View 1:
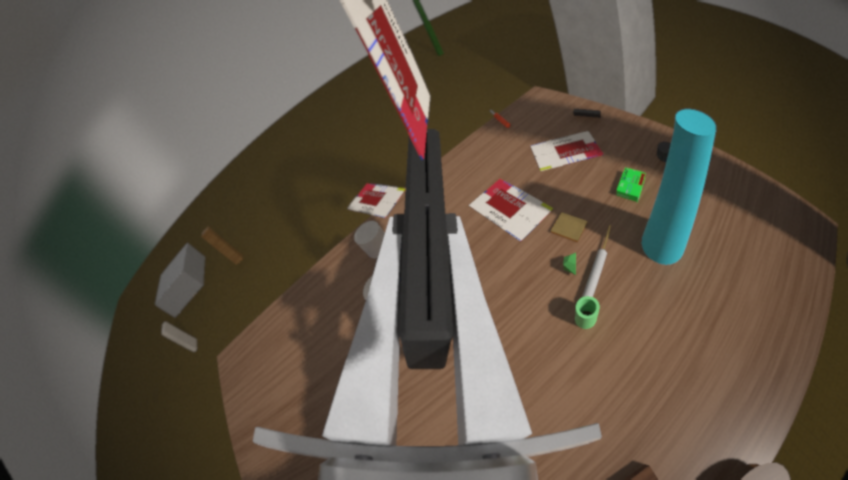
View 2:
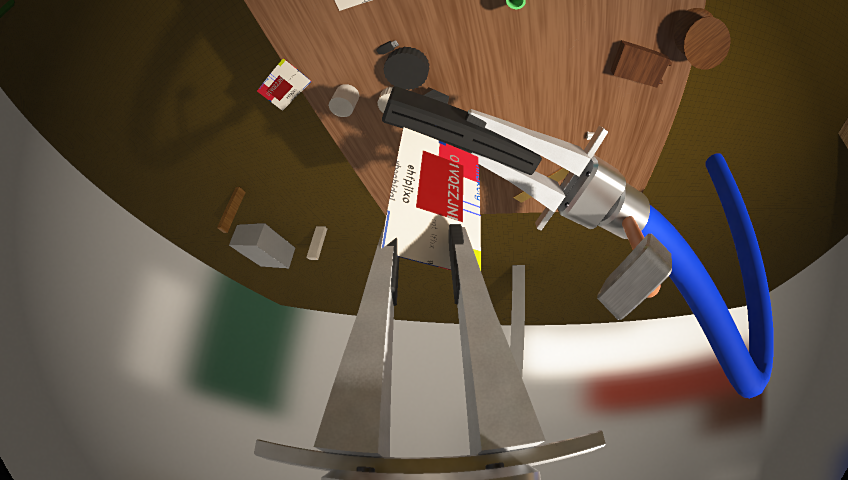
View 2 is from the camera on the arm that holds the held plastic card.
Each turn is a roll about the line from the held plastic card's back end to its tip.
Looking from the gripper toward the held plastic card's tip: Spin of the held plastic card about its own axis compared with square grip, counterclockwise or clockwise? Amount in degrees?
clockwise, 24.5°
